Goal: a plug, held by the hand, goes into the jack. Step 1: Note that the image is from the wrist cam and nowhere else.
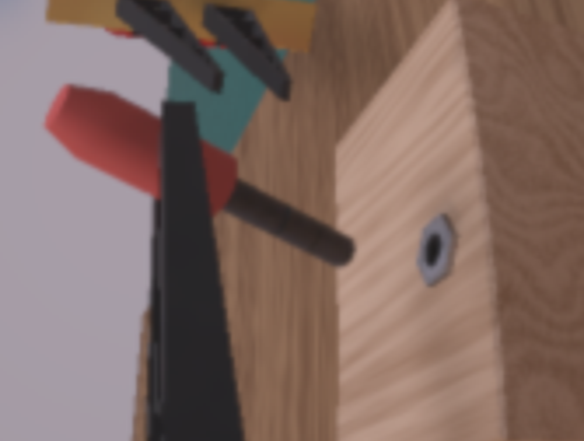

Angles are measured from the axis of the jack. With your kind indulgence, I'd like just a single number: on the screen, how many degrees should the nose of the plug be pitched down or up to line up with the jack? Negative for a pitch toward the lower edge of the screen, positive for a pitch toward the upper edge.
+15°
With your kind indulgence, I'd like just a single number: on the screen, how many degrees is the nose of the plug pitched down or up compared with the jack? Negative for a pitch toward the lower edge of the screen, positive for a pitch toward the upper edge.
-15°
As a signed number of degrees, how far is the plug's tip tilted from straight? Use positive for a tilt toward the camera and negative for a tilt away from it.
-13°
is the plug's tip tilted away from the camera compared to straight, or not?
yes
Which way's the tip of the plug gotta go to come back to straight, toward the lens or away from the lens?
Toward
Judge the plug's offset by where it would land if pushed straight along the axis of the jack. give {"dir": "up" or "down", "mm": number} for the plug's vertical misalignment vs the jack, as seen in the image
{"dir": "down", "mm": 3}
